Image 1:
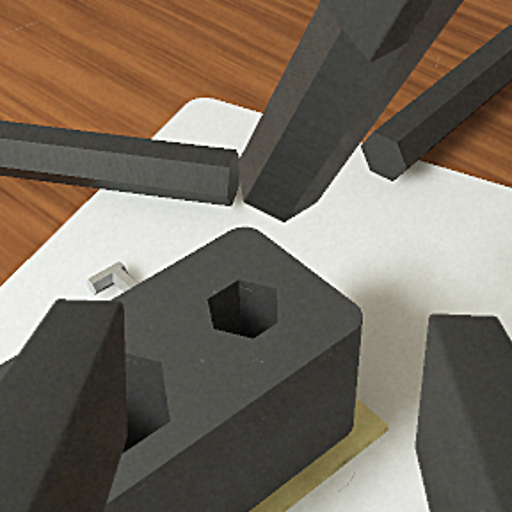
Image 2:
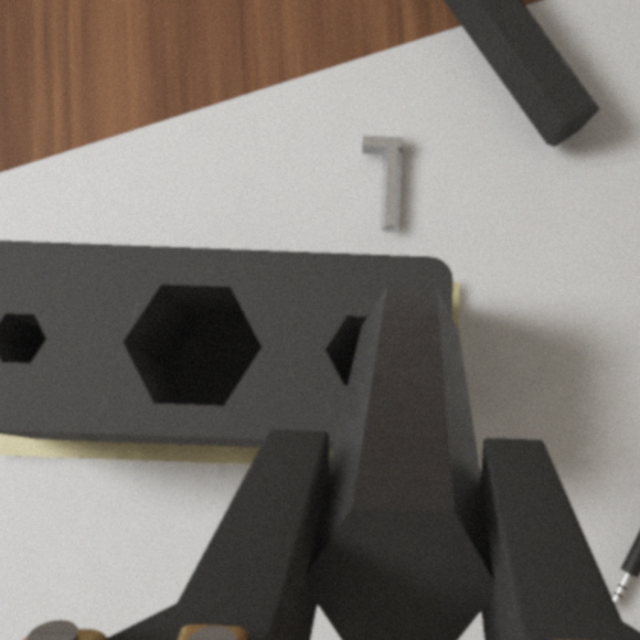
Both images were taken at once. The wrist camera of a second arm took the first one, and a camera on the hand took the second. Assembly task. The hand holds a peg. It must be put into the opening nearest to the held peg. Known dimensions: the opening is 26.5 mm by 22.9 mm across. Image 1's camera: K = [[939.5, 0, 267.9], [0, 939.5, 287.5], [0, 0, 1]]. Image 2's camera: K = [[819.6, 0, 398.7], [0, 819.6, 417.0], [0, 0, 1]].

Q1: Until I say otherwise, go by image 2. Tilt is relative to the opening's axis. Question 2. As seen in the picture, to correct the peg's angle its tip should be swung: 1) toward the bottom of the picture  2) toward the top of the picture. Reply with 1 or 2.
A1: 1
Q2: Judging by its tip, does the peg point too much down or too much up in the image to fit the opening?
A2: up
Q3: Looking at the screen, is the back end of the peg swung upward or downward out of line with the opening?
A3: downward
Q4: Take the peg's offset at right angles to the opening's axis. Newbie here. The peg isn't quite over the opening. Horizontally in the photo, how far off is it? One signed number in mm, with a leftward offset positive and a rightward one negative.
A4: -13.2 mm
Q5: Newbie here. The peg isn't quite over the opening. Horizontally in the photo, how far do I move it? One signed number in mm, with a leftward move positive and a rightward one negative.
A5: +13.2 mm
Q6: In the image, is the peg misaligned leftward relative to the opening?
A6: No
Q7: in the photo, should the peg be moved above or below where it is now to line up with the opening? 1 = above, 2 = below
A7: 1
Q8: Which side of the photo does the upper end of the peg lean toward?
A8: The left.
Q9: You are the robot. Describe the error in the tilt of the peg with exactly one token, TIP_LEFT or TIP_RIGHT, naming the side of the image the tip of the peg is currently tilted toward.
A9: TIP_RIGHT
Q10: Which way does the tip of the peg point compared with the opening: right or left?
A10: Right
